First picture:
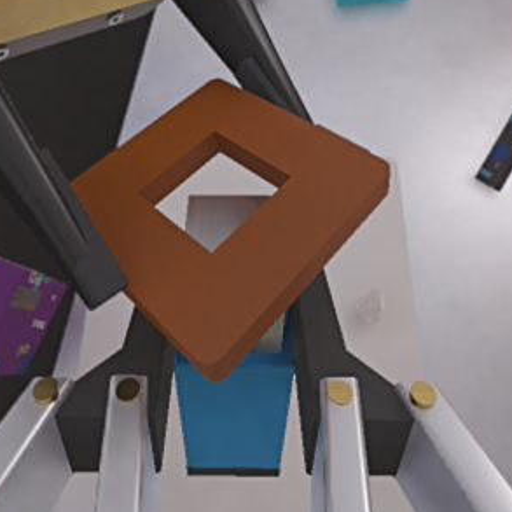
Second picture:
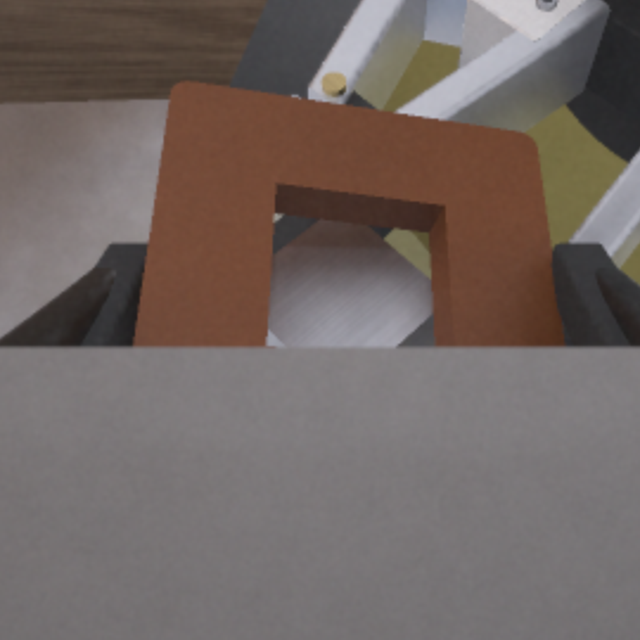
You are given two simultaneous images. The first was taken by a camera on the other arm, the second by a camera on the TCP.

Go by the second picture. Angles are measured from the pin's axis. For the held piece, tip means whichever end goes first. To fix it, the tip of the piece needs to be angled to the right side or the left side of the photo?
It needs to be angled to the right side.
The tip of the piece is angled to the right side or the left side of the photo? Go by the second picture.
It is angled to the left side.
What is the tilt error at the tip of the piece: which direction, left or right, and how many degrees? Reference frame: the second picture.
Left, 10°
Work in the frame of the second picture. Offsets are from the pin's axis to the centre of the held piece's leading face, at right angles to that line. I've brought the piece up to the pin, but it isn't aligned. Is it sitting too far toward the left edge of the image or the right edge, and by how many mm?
The right edge, 1.4 mm
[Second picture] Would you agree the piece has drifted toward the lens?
Yes
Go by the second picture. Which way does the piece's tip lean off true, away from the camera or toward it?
Away
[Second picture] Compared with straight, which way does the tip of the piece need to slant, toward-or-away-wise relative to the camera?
Toward the camera
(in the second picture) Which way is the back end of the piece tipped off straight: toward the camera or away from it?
The back end is tipped toward the camera.
